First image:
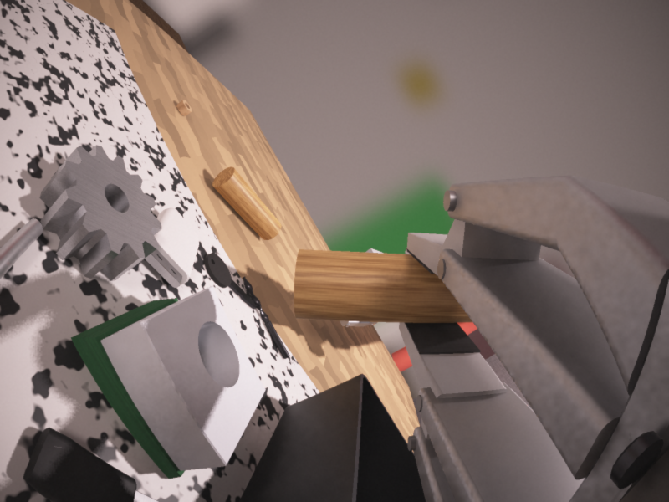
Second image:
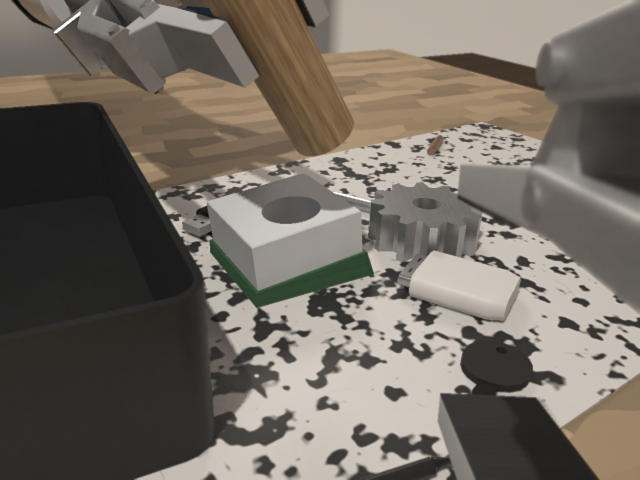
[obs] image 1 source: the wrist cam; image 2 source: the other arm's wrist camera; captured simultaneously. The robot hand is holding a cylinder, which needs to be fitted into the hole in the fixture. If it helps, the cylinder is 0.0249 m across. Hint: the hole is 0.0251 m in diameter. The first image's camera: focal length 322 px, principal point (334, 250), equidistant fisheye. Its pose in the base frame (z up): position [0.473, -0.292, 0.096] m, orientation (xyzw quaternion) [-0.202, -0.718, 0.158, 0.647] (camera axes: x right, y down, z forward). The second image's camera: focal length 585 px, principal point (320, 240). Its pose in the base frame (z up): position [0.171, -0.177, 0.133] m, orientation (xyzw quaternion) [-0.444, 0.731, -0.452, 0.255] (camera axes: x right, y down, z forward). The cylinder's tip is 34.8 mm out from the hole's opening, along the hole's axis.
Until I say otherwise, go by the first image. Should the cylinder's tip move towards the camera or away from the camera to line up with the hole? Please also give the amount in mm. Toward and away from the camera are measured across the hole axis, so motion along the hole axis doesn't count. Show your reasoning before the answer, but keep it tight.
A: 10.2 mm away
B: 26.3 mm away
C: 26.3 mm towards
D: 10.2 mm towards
The first image: leading end at (298, 283), hole at (220, 354)
The second image: leading end at (323, 133), hole at (291, 209)
Let g be the gap along the axis, d the offset away from the first image's camera, and s the offset downward in the first image
s ≈ -13.4 mm
In the first image it looks 34.5 mm out along the axis: 0.85 g + 0.52 d + 0.03 s = 34.5
In the second image it looks 27.9 mm out along the axis: 0.89 g - 0.45 d - 0.11 s = 27.9
Solving: g = 34.8 mm, d = 10.2 mm
So: D
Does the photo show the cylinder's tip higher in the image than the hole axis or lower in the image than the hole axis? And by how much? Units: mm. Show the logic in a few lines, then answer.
Leading end at (298, 283), hole at (220, 354)
Gap along the axis ≈ 34.8 mm
Pushed straight in, it lands at (219, 316)
Its miss has a component of 35.7 px up in the image
Scale that way ≈ 2.67 px/mm
Offset = 35.7 / 2.67 = 13.4 mm
So: 13.4 mm higher
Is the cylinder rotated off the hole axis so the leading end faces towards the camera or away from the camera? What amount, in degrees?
9° towards
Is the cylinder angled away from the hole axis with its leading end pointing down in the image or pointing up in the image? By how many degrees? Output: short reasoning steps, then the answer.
Leading end at (298, 283)
50 mm back along its center line: (434, 289)
If it were straight, that would be at (428, 229)
The difference has a component of 58.4 px down in the image
At about 2.77 px/mm, that's 58.4 / 2.77 = 21.1 mm
Its tail end leans asin(21.1 / 50) = 25° that way, so its leading end points up in the image
So: 25° up
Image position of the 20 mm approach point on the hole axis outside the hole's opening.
(267, 337)
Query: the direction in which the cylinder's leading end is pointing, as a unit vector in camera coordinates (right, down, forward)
[-1.00, -0.05, 0.00]
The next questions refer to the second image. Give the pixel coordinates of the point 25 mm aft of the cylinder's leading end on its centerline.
(295, 81)
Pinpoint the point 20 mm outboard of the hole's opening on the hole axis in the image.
(286, 165)
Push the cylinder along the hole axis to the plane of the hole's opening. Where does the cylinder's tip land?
(329, 213)
